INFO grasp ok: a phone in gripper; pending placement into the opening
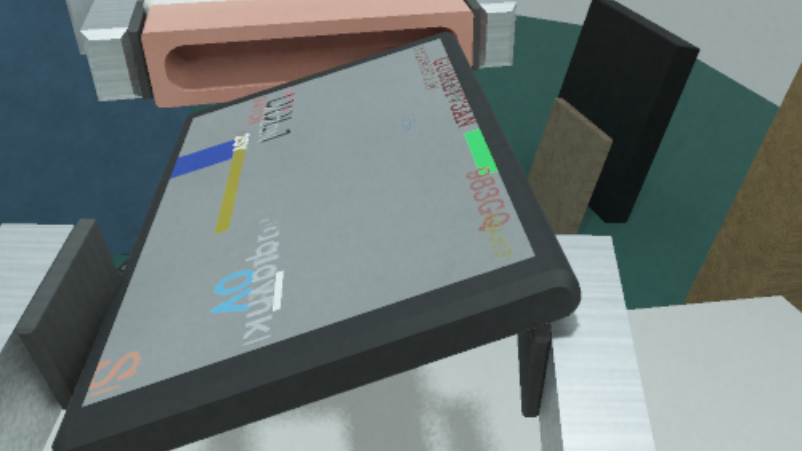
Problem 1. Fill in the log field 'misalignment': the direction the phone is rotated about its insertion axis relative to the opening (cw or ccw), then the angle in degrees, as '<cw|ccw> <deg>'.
ccw 16.1
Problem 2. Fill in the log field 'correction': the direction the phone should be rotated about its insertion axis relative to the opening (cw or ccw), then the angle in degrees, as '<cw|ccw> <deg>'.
cw 16.1
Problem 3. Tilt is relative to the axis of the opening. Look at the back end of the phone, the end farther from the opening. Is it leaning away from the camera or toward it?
Toward it
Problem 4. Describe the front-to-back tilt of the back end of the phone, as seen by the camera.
Leaning toward the camera
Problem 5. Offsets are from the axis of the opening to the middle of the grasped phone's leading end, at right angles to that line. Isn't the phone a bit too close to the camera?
No
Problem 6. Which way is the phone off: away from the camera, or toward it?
away
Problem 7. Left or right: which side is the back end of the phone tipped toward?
Left
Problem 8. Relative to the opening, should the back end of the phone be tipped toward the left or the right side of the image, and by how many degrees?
Toward the right side, 4.7 degrees
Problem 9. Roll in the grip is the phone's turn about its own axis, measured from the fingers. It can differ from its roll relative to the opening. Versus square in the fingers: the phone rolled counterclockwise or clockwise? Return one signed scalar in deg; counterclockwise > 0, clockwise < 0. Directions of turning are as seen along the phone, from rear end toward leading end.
17.1
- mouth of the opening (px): (319, 58)
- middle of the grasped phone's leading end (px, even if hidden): (323, 85)
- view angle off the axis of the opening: 23.9 deg
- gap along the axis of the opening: 9.1 mm
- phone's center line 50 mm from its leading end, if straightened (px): (351, 206)
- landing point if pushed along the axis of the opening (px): (320, 69)
